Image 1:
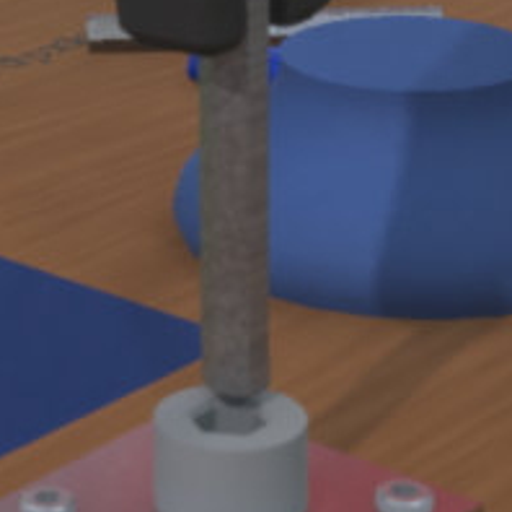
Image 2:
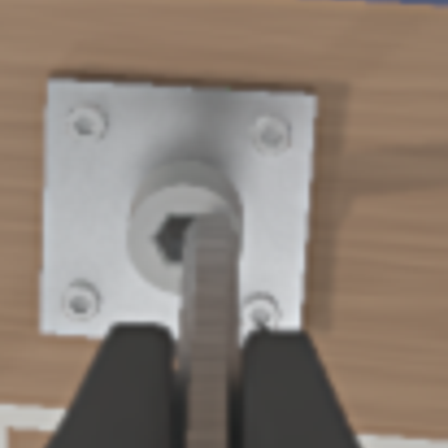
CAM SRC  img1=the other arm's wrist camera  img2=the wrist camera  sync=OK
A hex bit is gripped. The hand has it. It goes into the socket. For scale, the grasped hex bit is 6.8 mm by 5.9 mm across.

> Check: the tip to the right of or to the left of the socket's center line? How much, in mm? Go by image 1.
right, 0.6 mm
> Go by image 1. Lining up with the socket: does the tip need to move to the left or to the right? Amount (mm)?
left, 0.6 mm
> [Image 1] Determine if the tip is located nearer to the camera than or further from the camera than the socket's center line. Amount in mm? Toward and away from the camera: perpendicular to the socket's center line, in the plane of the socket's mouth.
further, 3.8 mm
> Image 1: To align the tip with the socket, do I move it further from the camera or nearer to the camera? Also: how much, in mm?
nearer, 3.8 mm
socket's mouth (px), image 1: (230, 416)
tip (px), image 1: (235, 387)
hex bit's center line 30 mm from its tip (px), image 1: (233, 102)
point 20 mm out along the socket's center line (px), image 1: (228, 227)
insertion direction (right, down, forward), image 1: [0.04, 0.97, 0.25]
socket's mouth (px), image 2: (184, 241)
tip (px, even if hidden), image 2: (211, 233)
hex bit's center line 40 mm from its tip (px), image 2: (207, 390)
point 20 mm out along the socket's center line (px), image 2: (180, 310)
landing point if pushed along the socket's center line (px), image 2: (211, 229)
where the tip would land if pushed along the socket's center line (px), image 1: (235, 400)
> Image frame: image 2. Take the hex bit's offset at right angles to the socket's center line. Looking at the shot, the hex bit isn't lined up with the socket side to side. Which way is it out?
Right
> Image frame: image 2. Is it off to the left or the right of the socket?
right
